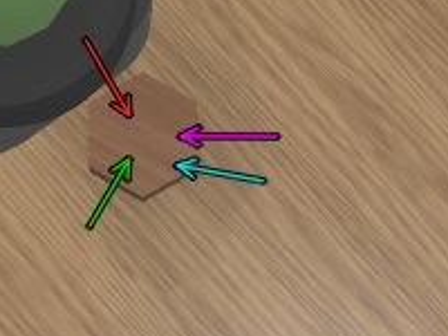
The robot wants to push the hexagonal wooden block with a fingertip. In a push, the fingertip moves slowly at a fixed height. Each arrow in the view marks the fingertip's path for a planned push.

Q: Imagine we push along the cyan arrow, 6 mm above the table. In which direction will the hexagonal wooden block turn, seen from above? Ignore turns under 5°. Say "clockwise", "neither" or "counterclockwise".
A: clockwise
